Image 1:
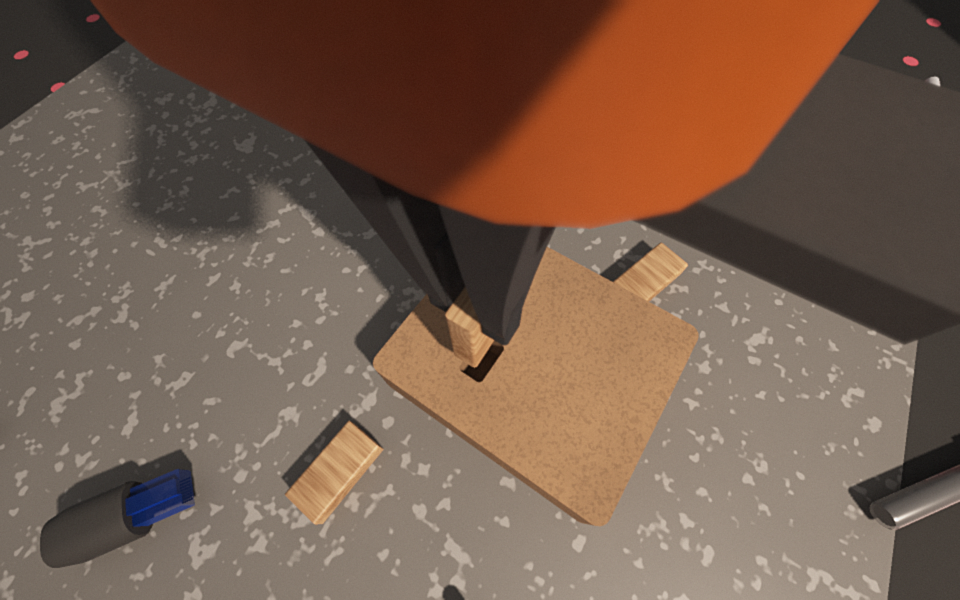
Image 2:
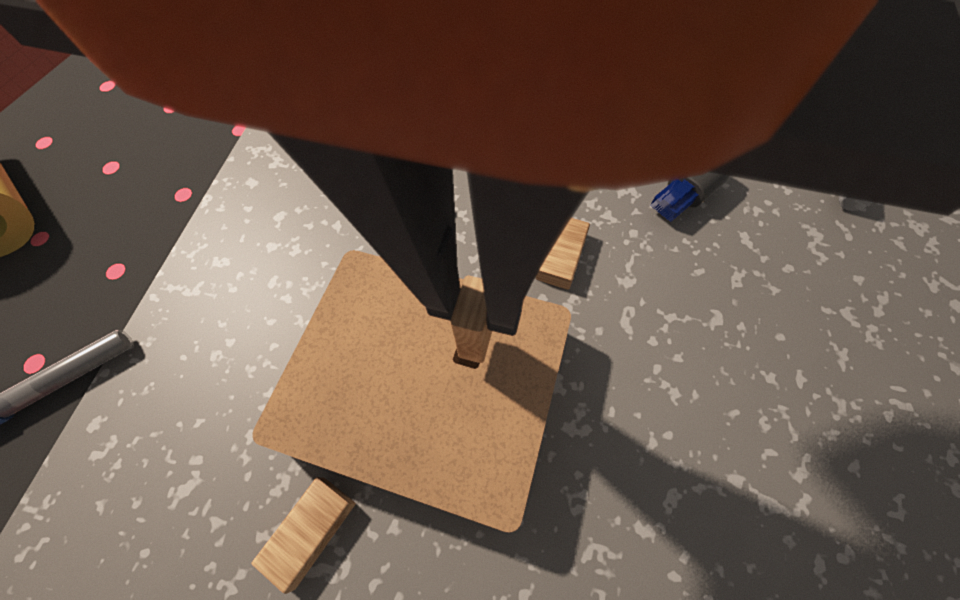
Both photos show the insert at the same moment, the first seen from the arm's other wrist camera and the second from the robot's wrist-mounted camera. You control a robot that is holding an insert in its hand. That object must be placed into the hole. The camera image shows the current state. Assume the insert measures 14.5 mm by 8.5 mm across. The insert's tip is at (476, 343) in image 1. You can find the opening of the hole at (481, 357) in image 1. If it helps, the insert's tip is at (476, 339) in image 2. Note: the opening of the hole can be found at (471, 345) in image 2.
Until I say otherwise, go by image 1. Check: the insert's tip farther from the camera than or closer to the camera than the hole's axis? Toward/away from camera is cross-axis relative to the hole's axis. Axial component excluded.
Farther
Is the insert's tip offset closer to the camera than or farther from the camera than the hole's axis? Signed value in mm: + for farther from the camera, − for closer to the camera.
1.9
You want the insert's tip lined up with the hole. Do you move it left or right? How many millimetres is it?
Right, 1.4 mm
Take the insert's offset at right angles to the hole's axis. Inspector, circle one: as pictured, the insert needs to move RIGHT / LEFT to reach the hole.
Right
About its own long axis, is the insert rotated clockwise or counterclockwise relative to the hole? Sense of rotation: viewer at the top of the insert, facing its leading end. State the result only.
Counterclockwise
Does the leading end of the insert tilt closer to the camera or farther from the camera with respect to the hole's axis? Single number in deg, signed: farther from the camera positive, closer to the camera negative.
-1
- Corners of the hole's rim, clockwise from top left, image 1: (483, 333), (505, 347), (480, 384), (457, 368)
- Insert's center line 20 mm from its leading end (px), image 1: (474, 316)
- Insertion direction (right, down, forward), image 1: [0.01, 0.44, 0.90]
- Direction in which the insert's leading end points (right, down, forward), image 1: [0.01, 0.45, 0.89]
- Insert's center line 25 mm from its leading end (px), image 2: (474, 308)
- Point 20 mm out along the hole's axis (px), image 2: (468, 323)
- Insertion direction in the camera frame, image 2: [0.02, 0.42, 0.91]
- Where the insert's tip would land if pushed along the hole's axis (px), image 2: (477, 348)
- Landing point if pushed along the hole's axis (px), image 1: (477, 352)
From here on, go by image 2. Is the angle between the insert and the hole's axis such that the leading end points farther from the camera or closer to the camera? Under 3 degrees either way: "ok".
ok
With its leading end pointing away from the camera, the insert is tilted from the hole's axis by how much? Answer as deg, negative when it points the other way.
1
